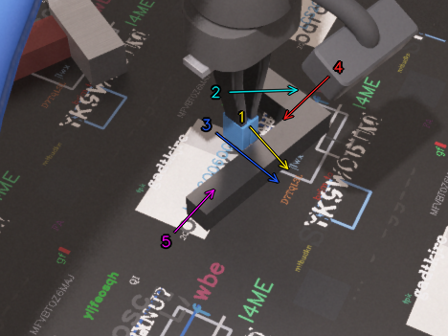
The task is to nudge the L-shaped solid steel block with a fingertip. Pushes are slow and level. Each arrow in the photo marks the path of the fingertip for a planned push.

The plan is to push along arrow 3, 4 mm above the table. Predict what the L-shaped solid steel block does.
It slides, and turns counterclockwise by about 20° (seen from above).
